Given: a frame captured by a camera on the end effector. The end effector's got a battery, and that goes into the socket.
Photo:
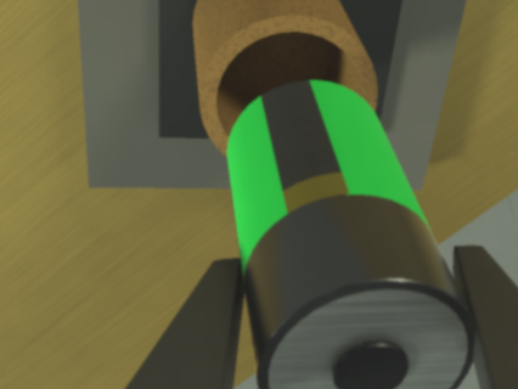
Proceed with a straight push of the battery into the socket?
Yes. It's lined up and straight, so slide it straight in.
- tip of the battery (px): (306, 151)
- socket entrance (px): (290, 101)
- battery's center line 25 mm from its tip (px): (326, 221)
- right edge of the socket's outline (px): (360, 80)
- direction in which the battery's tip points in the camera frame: [-0.19, -0.58, 0.79]
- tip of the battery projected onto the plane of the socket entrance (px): (291, 101)
